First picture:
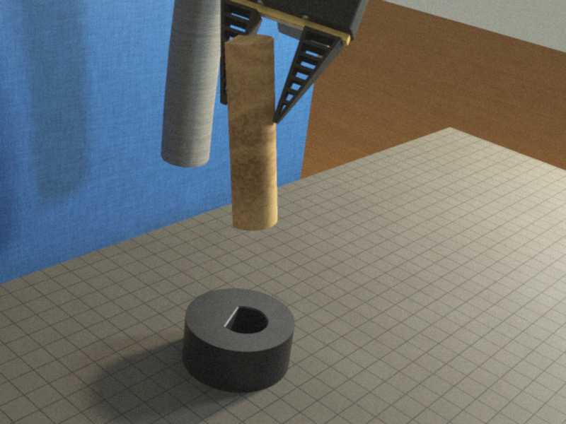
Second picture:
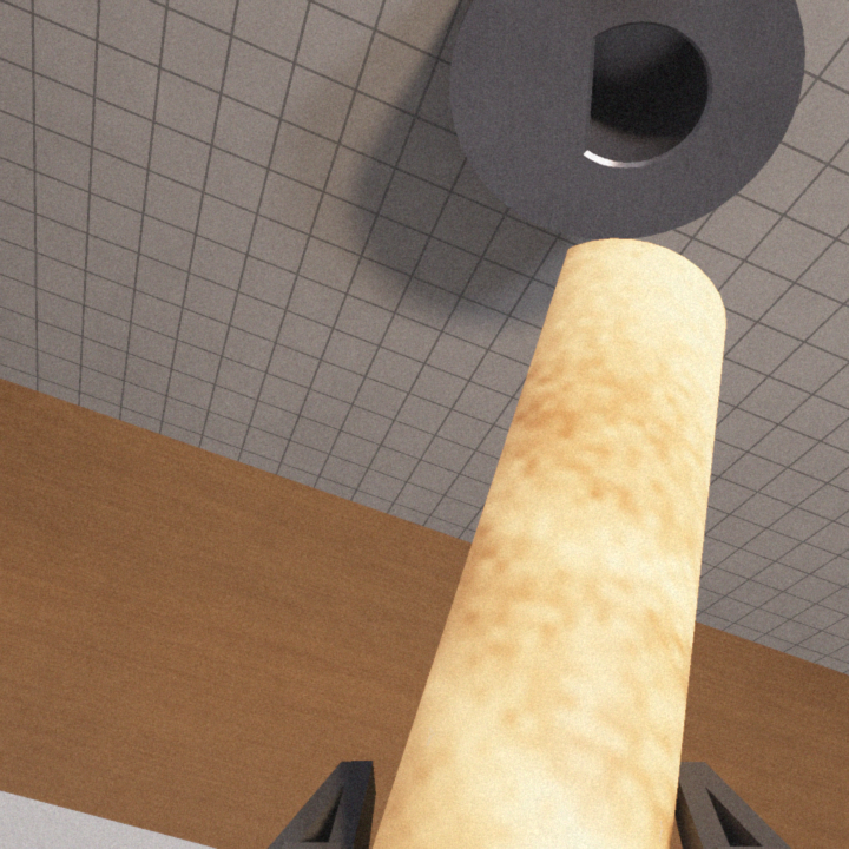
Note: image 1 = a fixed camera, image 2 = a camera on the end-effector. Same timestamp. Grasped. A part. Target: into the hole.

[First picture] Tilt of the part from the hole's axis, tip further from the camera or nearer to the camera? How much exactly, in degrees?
3° nearer
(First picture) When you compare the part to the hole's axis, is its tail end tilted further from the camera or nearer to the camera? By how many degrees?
3° further
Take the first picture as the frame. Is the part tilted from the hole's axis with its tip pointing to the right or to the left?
Right
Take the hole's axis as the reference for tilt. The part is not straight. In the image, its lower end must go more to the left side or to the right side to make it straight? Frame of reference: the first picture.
left
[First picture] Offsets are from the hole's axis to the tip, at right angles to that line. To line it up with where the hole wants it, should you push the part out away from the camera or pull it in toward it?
Pull in
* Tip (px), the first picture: (252, 220)
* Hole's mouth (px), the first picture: (244, 319)
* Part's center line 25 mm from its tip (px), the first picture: (251, 189)
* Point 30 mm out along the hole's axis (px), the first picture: (248, 288)
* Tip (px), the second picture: (620, 322)
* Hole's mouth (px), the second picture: (633, 99)
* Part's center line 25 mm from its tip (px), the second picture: (598, 418)
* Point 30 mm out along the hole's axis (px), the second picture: (633, 160)
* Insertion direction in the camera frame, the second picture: [0.16, -0.74, 0.66]
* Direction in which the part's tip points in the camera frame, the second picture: [0.30, -0.71, 0.63]
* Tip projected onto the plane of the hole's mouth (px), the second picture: (622, 96)
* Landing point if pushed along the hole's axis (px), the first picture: (241, 318)
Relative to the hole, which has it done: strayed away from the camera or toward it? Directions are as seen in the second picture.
toward
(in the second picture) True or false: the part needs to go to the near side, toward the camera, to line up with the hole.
False
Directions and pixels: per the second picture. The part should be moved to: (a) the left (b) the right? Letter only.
b
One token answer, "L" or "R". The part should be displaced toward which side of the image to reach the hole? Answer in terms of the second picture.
R
